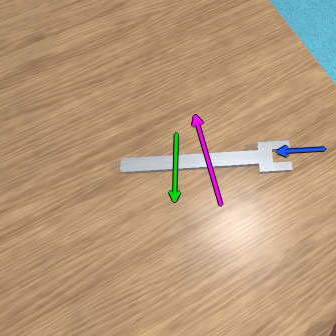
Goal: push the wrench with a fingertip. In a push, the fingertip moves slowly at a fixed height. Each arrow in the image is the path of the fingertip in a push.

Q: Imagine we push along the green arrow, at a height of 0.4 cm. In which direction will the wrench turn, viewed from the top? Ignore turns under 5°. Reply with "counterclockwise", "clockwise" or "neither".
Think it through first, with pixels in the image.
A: The push goes from (176, 134) to (174, 200).
In the image, it goes mostly down.
The center of mass is at (214, 160).
The push's line passes left of the center of mass.
Pushing down, left of the center of mass, turns it counterclockwise.
Answer: counterclockwise
